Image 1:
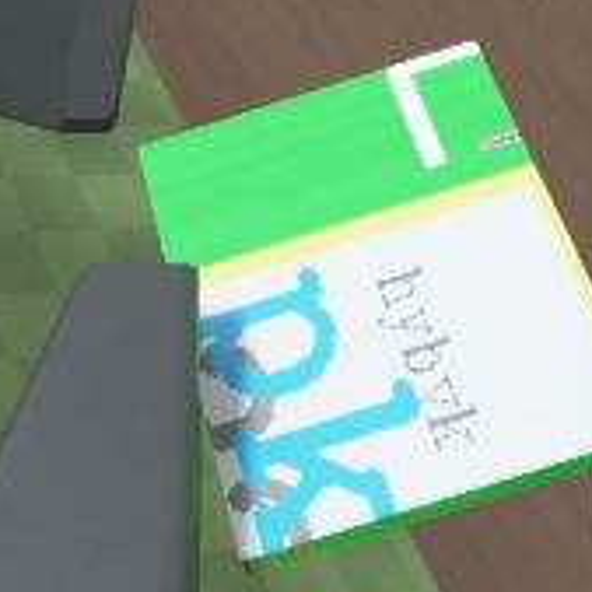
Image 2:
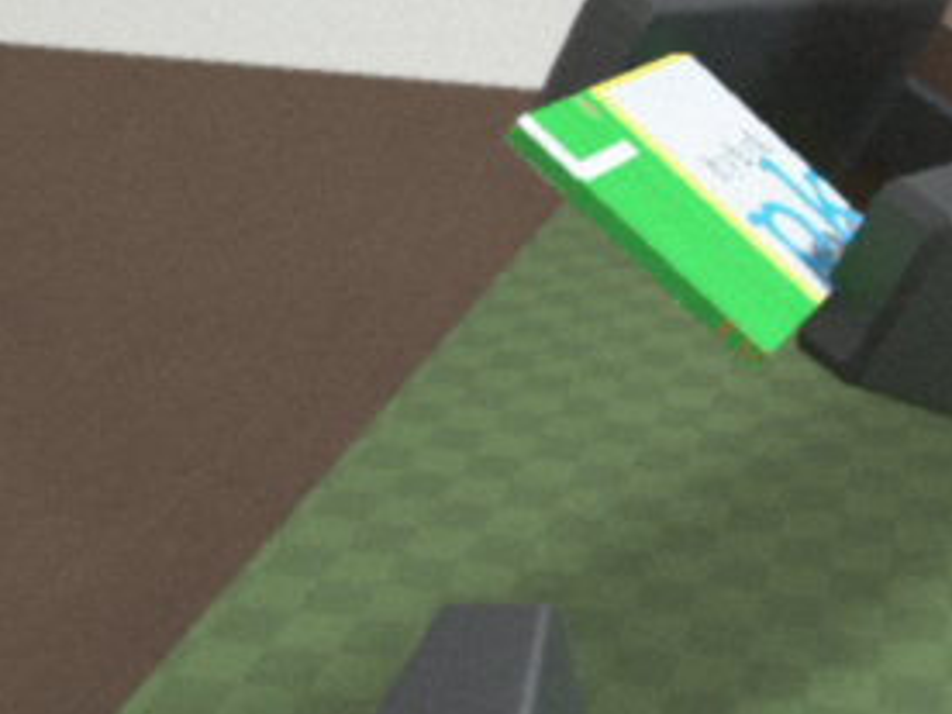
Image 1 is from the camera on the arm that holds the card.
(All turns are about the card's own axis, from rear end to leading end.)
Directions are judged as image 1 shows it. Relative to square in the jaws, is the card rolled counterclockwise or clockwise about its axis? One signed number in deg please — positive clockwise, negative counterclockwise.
-13
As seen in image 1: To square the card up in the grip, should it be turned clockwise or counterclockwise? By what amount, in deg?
clockwise, 13°
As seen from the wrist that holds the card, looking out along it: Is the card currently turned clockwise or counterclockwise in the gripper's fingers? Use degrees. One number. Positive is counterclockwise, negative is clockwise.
13
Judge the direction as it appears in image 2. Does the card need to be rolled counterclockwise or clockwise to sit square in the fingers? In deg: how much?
counterclockwise, 13°
